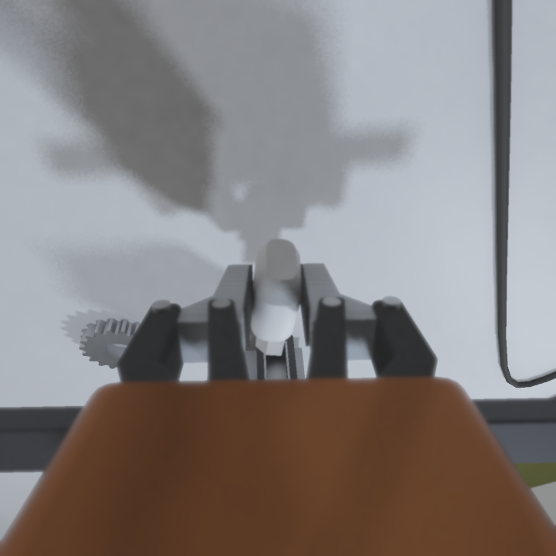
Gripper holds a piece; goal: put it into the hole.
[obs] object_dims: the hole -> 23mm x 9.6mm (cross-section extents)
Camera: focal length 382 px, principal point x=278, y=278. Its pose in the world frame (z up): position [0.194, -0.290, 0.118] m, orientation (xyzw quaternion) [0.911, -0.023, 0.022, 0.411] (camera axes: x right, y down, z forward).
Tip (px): x=268, y=328
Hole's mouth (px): x=276, y=364
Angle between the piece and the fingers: 67°
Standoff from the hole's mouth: 37.5 mm
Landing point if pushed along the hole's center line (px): x=270, y=375

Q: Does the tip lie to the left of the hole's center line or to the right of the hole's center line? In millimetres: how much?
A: Left, 2.9 mm

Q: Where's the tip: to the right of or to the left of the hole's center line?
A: Left

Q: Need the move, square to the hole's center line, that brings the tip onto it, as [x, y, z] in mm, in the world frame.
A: [3.0, 0.0, -5.4]

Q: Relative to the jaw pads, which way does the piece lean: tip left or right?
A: Left

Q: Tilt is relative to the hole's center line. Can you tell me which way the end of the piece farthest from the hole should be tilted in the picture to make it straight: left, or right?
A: Left

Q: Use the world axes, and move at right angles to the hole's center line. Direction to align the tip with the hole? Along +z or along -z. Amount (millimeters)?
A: -z, 5.4 mm

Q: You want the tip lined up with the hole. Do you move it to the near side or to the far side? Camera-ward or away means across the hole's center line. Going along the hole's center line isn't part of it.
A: Far side

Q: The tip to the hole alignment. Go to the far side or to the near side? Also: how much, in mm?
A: Far side, 5.5 mm

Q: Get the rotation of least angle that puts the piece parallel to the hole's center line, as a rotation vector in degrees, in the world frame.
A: [0, 0, 8]
